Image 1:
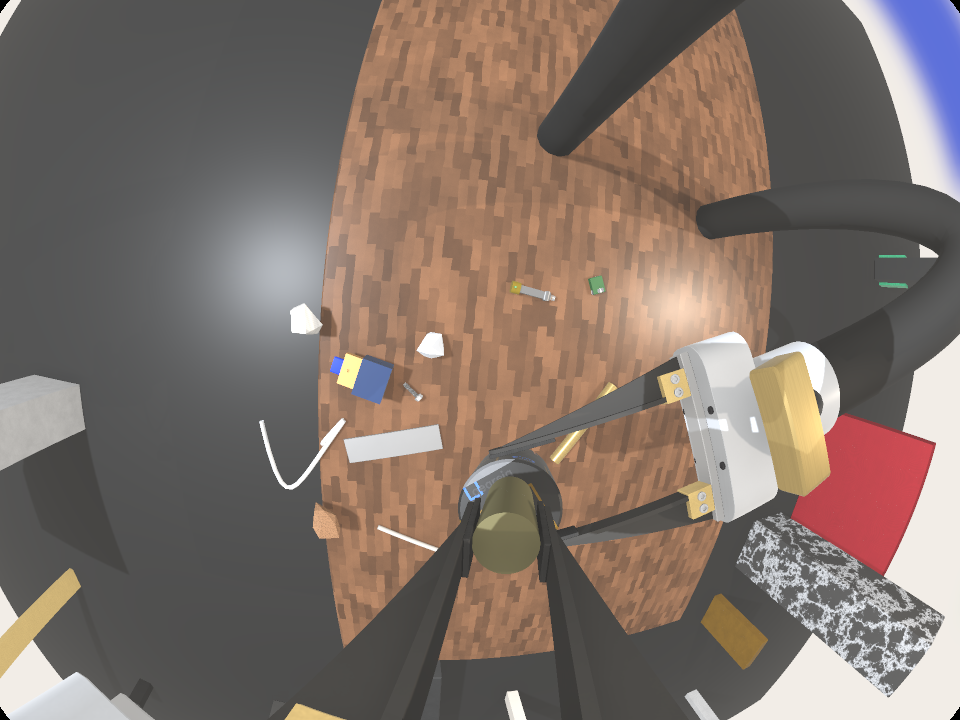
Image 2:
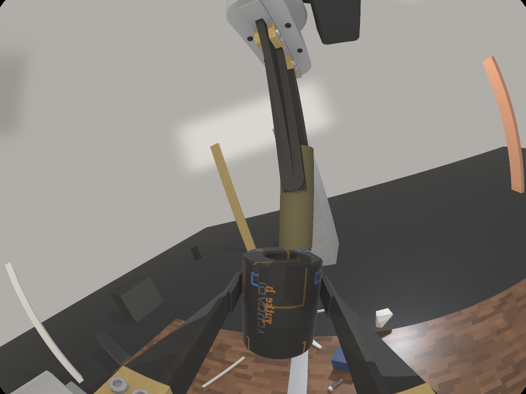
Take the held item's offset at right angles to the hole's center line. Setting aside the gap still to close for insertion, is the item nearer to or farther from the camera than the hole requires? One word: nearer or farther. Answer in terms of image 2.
nearer
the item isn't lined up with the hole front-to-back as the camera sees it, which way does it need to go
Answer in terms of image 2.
back, away from the camera
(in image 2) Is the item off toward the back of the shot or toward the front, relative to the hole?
Toward the front
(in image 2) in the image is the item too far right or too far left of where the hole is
too far right
